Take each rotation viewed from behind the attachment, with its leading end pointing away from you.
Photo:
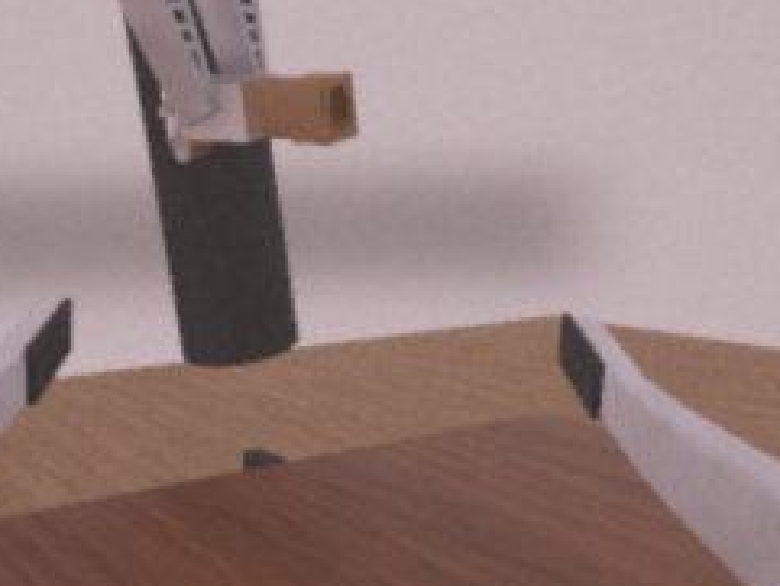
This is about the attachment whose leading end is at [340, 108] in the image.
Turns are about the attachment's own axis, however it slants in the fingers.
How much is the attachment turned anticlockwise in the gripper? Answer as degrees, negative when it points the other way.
-8
